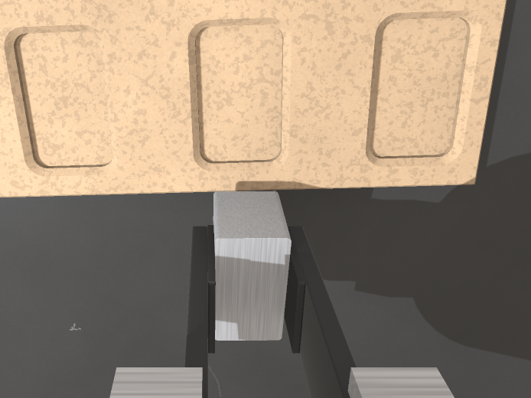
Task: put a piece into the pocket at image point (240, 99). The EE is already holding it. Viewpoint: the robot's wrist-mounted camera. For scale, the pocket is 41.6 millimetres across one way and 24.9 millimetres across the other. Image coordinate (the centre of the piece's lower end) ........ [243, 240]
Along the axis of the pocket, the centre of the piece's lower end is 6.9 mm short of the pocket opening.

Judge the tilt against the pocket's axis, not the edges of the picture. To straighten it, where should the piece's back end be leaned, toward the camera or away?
It should be leaned toward the camera.
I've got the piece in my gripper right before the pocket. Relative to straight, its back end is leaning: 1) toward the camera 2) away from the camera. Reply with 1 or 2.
2
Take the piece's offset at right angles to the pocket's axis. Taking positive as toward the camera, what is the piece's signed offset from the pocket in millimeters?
-42.7 mm
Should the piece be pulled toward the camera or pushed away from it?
pulled
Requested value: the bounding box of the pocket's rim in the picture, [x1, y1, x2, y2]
[194, 24, 284, 166]
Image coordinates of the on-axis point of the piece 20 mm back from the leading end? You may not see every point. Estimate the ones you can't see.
[250, 288]
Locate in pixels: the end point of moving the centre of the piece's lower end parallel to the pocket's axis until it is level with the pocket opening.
[242, 228]
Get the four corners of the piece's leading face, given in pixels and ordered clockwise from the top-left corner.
[213, 191], [278, 191], [271, 284], [212, 284]
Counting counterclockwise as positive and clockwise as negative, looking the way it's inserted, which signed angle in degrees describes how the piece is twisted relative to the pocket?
-2°
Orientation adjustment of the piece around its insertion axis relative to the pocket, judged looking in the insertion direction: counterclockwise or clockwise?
counterclockwise
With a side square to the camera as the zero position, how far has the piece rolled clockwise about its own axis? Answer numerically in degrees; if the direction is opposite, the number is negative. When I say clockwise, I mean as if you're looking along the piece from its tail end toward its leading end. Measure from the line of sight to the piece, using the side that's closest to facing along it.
8
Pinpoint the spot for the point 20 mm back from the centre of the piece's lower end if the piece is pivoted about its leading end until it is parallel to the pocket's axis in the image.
[248, 282]
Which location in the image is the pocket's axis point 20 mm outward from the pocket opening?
[244, 120]
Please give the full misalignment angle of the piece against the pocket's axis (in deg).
6°
